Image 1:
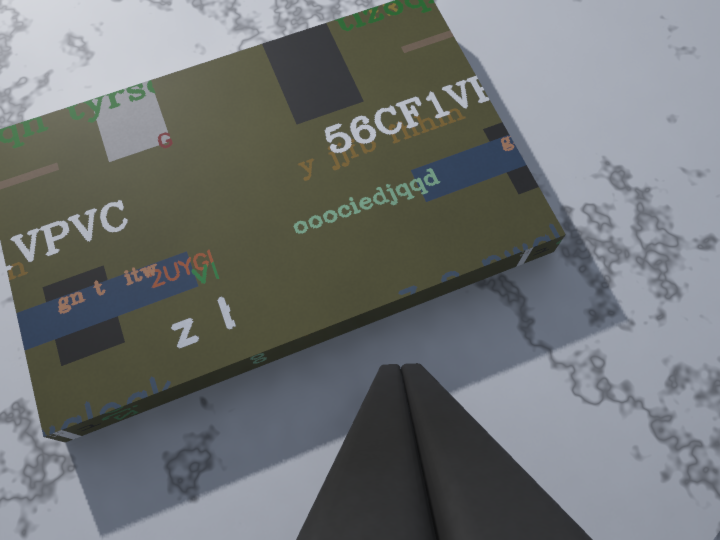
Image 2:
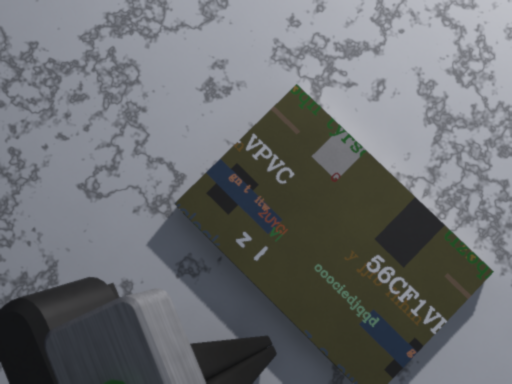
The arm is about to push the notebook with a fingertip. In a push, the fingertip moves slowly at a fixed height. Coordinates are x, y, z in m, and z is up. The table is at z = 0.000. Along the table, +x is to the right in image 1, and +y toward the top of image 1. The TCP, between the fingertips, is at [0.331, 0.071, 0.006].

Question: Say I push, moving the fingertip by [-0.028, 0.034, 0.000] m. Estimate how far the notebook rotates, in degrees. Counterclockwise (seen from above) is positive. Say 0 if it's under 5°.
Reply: 0
